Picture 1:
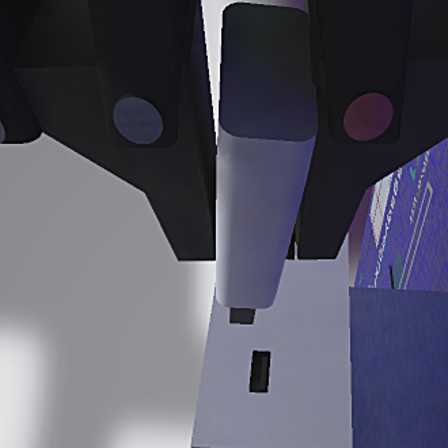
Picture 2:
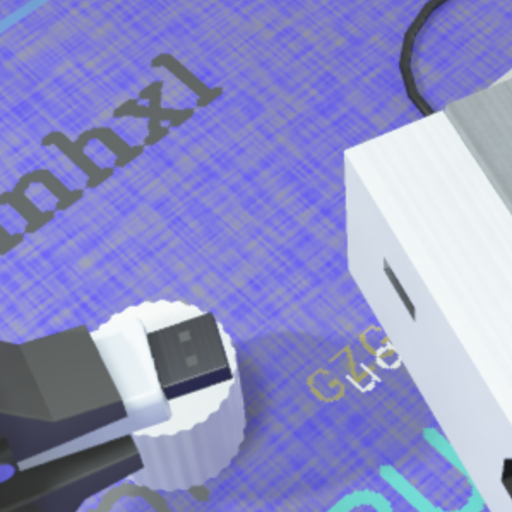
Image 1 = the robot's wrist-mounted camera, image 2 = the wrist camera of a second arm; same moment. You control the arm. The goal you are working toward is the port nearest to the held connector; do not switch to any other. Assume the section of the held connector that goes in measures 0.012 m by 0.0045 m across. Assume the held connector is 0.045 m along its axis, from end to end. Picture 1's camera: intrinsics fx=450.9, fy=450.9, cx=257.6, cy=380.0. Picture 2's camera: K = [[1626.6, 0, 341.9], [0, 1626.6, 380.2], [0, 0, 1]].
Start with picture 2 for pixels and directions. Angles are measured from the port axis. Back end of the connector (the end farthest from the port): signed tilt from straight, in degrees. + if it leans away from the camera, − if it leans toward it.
10.4°

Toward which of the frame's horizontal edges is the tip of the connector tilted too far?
Toward the bottom edge

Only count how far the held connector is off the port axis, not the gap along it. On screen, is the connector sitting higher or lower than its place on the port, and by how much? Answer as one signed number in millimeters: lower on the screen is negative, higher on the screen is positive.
+3 mm

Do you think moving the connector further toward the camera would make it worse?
Yes
